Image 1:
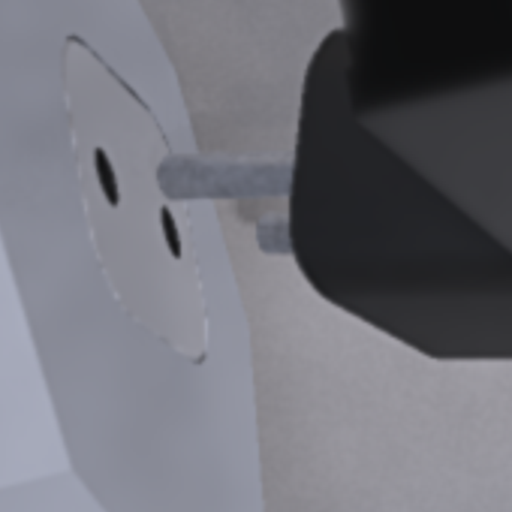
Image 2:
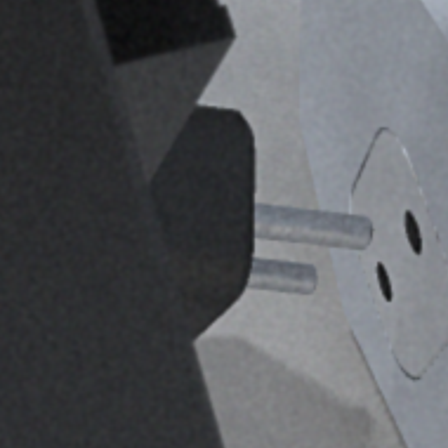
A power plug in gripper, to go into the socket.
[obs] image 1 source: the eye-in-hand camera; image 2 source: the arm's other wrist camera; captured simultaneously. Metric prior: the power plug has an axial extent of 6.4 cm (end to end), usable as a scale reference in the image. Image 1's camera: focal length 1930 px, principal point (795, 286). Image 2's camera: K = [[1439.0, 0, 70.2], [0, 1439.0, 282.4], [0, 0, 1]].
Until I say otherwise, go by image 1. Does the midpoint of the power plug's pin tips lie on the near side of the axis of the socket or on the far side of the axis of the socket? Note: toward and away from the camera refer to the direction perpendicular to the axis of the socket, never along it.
Near side
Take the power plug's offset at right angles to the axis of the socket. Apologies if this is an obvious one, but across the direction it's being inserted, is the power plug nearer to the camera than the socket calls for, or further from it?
nearer
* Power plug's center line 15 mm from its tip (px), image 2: (229, 245)
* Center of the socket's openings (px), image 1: (140, 206)
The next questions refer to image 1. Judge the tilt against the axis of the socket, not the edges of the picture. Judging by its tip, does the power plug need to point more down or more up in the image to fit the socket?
down
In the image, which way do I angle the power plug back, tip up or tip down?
Tip down
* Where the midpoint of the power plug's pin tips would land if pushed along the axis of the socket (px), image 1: (143, 225)
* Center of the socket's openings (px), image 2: (397, 258)
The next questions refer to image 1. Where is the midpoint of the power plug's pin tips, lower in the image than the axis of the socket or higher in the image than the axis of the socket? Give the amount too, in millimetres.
1.9 mm lower
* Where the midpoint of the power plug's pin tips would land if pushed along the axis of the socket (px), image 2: (393, 244)
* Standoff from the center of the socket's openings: 7.4 mm
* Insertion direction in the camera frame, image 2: [0.97, -0.24, 0.07]
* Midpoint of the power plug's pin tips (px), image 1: (217, 206)
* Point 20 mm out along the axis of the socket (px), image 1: (338, 157)
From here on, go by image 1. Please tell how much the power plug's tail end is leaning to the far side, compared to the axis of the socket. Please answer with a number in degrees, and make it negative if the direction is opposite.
-18
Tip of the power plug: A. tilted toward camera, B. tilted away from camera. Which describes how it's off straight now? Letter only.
B
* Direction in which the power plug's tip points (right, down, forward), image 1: [-0.97, 0.01, 0.23]
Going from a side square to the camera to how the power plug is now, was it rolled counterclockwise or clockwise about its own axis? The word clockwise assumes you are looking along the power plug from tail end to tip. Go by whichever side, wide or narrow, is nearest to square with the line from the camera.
Clockwise
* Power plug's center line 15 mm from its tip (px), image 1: (357, 203)
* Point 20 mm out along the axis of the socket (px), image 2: (251, 295)
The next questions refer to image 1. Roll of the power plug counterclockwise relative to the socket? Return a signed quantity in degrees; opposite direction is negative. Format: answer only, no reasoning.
-2
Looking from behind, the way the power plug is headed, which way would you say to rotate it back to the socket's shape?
Counterclockwise.
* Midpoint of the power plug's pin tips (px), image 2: (339, 257)
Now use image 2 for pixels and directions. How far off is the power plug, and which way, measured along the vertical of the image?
2.0 mm toward the top
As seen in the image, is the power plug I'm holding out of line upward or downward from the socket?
upward
